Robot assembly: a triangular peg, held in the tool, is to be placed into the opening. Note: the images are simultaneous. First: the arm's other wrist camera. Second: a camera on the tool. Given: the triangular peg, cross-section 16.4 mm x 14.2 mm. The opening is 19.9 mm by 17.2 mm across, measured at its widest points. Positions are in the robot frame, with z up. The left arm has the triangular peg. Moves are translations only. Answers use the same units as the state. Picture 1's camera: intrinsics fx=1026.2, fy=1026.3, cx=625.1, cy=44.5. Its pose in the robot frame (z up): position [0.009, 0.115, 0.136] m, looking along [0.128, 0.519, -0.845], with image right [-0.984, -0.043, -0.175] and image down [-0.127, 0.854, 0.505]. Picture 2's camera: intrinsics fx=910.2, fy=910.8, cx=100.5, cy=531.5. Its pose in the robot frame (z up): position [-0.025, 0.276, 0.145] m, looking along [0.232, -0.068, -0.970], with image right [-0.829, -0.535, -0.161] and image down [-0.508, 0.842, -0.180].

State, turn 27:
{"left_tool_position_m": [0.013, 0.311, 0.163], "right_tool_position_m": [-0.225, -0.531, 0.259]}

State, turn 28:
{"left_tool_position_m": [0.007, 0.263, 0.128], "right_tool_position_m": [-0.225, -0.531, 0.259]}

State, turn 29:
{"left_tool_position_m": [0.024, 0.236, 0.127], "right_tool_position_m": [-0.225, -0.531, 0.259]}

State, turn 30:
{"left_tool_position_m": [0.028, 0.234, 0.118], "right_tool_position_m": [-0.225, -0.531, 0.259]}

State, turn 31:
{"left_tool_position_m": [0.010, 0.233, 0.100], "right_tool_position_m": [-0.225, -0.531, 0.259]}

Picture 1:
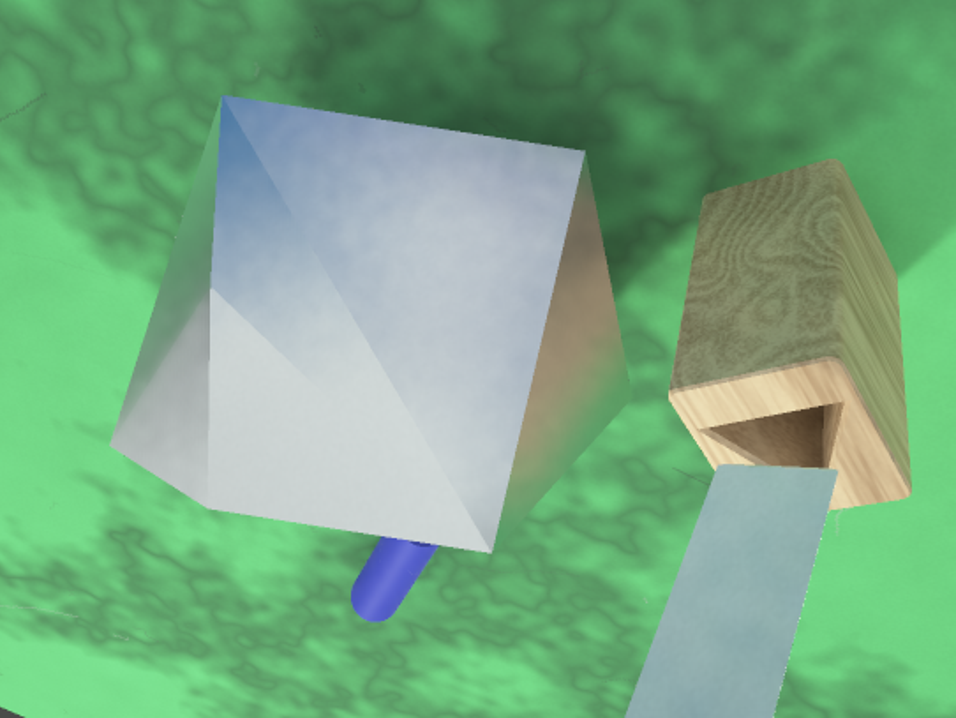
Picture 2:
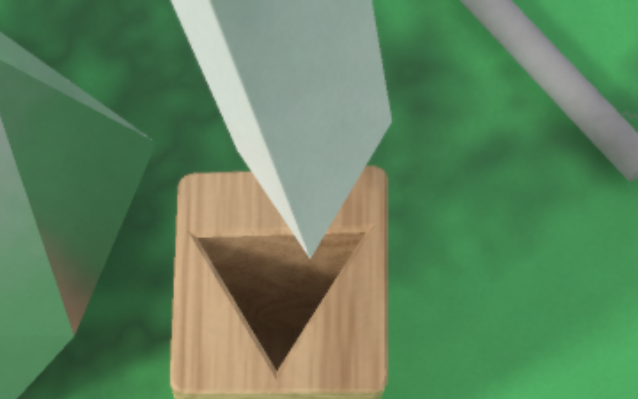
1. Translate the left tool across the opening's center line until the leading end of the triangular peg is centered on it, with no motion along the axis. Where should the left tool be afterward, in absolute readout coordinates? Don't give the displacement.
[0.010, 0.239, 0.100]
